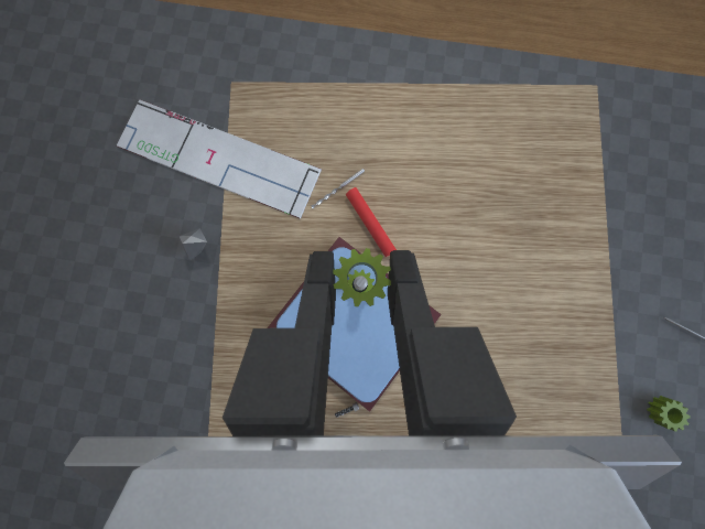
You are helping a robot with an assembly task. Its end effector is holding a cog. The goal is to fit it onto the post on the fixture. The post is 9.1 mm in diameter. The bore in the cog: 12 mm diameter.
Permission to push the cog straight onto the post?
Yes. It's lined up and straight, so push it straight on.
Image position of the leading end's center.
[361, 278]
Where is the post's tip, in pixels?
[360, 282]
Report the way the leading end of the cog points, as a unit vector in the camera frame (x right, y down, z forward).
[0.01, 0.10, 0.99]
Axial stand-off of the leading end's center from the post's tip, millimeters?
Hard to tell when looking along the axis: roughly 57 to 77 mm. A look from the side would settle it.
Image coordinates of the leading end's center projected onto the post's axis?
[363, 276]
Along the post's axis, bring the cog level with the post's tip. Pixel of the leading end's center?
[359, 284]
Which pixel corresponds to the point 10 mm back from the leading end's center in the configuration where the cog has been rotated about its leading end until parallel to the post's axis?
[362, 277]
